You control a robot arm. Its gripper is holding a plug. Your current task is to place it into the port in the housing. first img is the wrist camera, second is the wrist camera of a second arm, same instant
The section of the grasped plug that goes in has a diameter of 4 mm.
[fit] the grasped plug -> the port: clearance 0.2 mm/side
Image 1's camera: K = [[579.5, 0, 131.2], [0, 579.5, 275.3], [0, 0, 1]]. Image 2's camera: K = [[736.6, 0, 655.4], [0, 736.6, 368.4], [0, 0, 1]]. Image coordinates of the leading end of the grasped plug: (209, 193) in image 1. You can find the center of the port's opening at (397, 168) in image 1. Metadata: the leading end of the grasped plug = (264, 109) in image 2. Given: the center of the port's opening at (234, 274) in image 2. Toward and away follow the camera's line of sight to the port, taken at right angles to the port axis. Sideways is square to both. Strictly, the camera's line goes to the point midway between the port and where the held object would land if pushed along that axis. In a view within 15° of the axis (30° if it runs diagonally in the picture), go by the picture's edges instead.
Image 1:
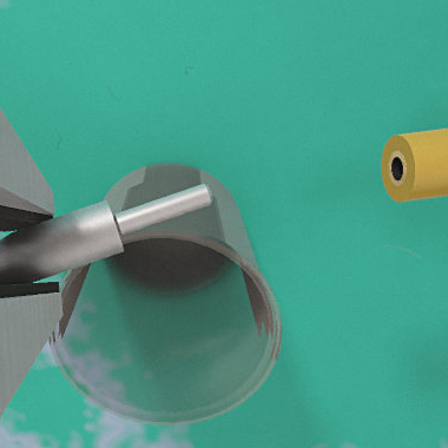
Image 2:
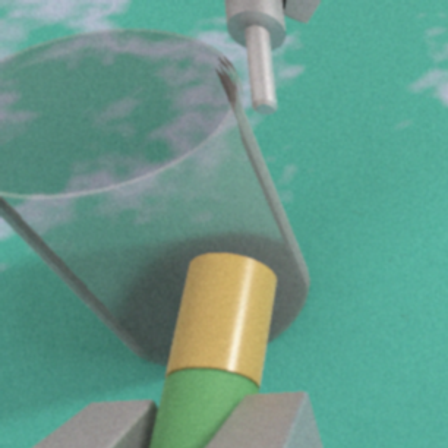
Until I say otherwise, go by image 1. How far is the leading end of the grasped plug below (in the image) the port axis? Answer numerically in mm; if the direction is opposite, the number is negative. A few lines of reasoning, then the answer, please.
Tip at (209, 193), port at (397, 168)
Gap along the axis ≈ 34.6 mm
Pushed straight in, it lands at (397, 168)
Its miss has a component of 0.1 px toward the top of the picture
Scale that way ≈ 5.54 px/mm
Offset = 0.1 / 5.54 = 0.0 mm
So: 0.0
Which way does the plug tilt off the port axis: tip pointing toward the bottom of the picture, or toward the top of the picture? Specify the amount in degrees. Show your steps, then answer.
Tip at (209, 193)
30 mm back along its center line: (51, 247)
If it were straight, that would be at (43, 215)
The difference has a component of 33.2 px toward the bottom of the picture
At about 5.62 px/mm, that's 33.2 / 5.62 = 5.9 mm
Its rear end leans asin(5.9 / 30) = 11° that way, so its tip points toward the top of the picture
So: 11° up
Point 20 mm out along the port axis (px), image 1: (289, 182)
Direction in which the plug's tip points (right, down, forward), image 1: [0.95, -0.33, 0.02]
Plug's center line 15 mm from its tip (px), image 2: (258, 44)
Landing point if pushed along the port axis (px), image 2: (234, 274)
